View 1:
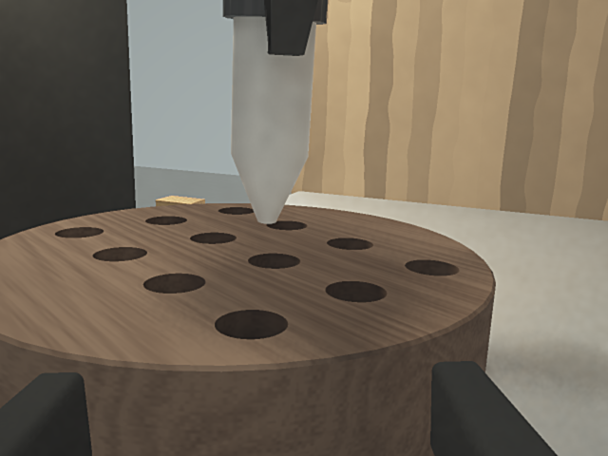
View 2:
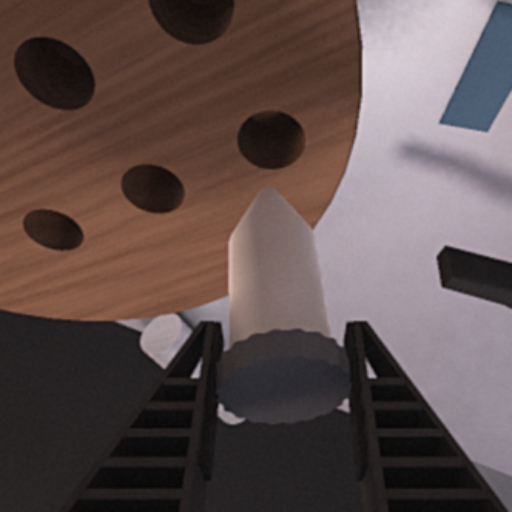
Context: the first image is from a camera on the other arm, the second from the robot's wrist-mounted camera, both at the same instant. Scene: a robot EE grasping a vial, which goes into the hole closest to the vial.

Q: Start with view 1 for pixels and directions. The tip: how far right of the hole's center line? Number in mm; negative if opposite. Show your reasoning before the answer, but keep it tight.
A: Tip at (266, 221), hole at (251, 323)
Gap along the axis ≈ 32.6 mm
Pushed straight in, it lands at (265, 321)
Its miss has a component of 13.9 px right
Scale that way ≈ 3.2 px/mm
Offset = 13.9 / 3.2 = 4.3 mm
=> 4.3
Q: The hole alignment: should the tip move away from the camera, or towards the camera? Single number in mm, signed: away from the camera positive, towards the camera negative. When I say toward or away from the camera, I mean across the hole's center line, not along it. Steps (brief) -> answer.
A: View 1: tip at (266, 221), hole at (251, 323)
View 2: tip at (268, 194), hole at (271, 141)
Let g be the gap along the axis, d the offset away from view 1's camera, and s the offset to the right in view 1
s ≈ 4.3 mm
In view 1 it looks 30.3 mm out along the axis: 0.92 g + 0.4 d - 0.01 s = 30.3
In view 2 it looks -0.5 mm across the axis (right is positive): -0.98 d + 0.17 s = -0.5
Solving: g = 32.4 mm, d = 1.3 mm
=> -1.3
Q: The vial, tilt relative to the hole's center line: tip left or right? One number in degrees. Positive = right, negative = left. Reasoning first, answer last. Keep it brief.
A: Tip at (266, 221)
30 mm back along its center line: (271, 120)
If it were straight, that would be at (268, 119)
The difference has a component of 2.6 px right
At about 3.5 px/mm, that's 2.6 / 3.5 = 0.7 mm
Its rear end leans asin(0.7 / 30) = 1° that way, so its tip points left
=> -1
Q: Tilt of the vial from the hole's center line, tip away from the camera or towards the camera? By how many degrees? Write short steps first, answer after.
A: If it were straight, the vial would be seen about 77° from end-on
It's seen about 73° from end-on
Its rear end leans 77 - 73 = 4° towards the camera, so its tip points away from the camera
=> Away, 4°
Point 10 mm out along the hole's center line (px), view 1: (251, 293)
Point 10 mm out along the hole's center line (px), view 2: (270, 159)
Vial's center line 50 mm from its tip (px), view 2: (280, 341)
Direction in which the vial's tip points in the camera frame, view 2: [-0.07, -0.76, 0.65]
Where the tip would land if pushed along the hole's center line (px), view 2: (270, 129)
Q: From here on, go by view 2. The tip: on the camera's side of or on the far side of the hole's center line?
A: Camera's side
